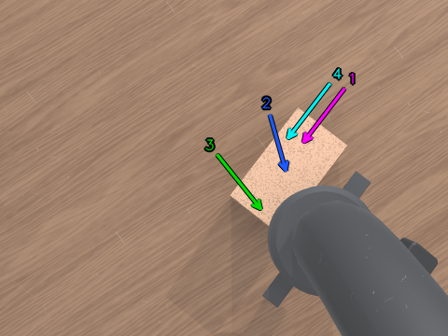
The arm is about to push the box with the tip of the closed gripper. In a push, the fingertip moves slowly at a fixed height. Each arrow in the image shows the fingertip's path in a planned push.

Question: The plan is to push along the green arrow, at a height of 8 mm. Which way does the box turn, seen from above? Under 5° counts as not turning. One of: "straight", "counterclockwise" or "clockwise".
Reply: counterclockwise
